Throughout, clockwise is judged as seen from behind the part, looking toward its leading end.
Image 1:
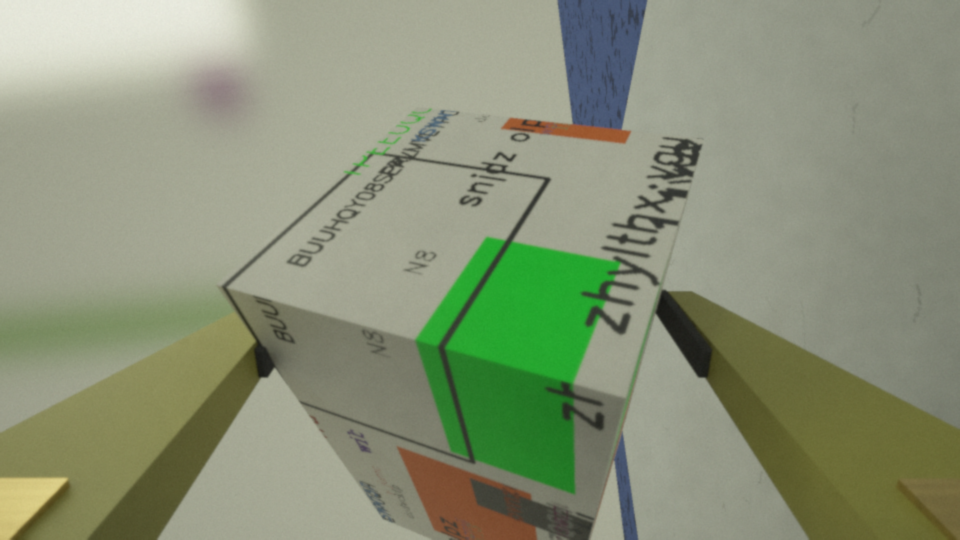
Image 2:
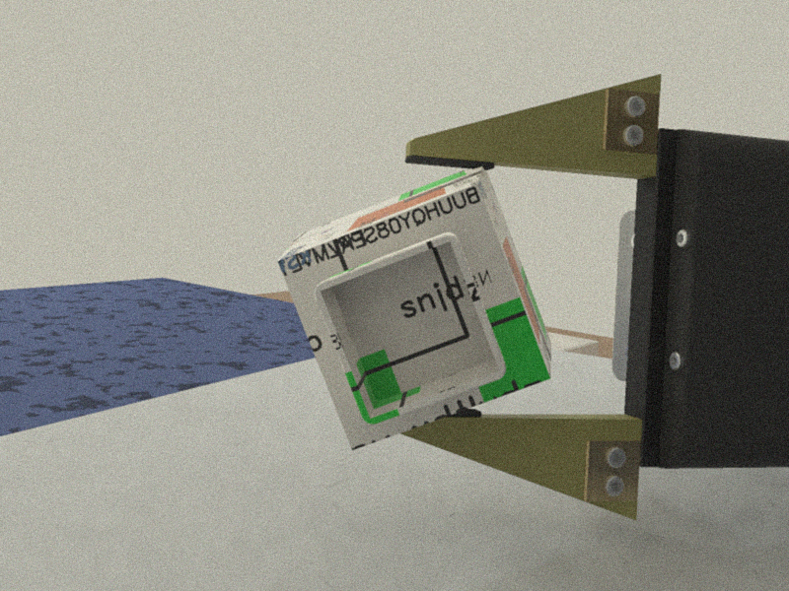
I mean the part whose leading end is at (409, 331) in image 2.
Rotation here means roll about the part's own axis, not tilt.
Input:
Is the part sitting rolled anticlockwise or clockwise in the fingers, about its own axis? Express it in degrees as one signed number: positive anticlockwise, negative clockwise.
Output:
-24
